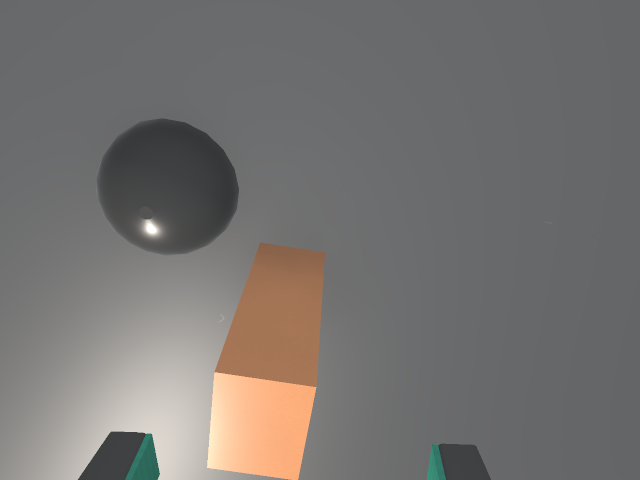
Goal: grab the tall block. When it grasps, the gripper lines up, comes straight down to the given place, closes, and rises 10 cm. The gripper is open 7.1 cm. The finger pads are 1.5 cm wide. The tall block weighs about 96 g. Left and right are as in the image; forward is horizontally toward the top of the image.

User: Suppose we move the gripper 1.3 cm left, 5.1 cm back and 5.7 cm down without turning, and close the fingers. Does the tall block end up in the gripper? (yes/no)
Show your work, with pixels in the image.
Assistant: Open fingertips: (190, 424) and (360, 430)
Their height above the table: 5.0 cm
Way in: clear.
Between the pads: nothing. They close 0.9 cm to the side of it.
Answer: no

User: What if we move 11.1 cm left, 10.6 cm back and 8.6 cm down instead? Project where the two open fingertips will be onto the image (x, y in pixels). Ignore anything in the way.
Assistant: (36, 454) and (168, 459)

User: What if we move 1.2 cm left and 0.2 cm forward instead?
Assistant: (108, 447) and (380, 457)
